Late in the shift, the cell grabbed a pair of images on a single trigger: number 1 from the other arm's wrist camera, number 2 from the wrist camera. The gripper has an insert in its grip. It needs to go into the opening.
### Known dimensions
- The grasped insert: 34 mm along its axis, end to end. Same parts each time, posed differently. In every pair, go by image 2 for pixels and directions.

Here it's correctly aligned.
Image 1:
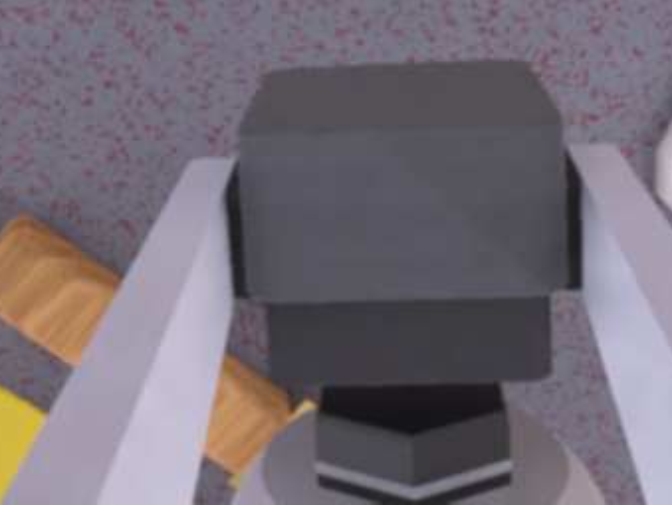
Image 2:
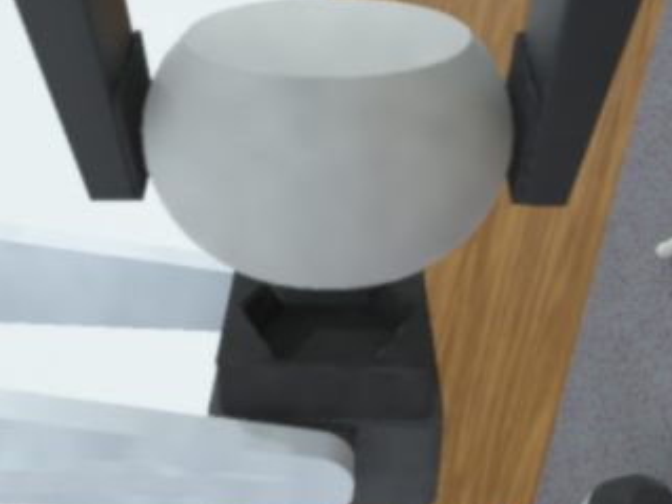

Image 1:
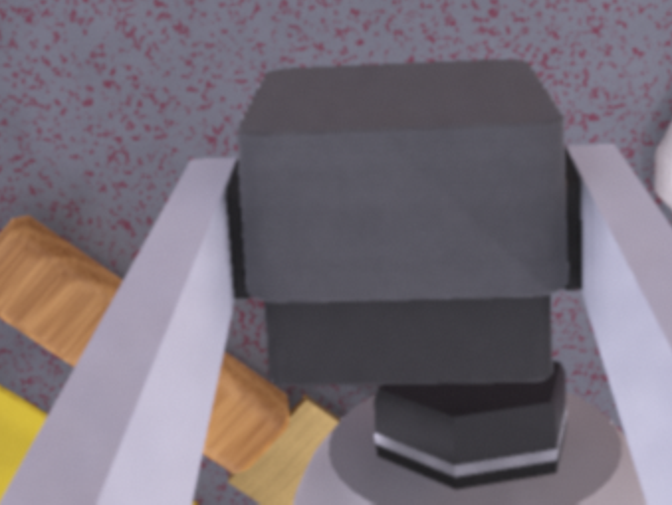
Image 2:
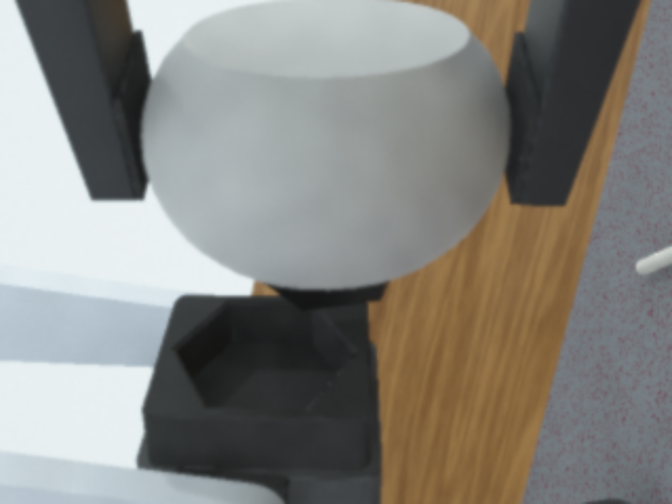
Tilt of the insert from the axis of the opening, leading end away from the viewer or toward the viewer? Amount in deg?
0°
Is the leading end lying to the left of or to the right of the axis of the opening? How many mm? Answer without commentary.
9 mm right
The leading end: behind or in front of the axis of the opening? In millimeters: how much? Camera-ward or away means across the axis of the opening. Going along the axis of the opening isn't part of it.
6 mm behind
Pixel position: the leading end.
(327, 267)
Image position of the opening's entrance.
(264, 349)
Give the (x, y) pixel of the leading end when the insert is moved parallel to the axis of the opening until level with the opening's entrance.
(327, 320)
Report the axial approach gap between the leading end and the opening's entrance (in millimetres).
9
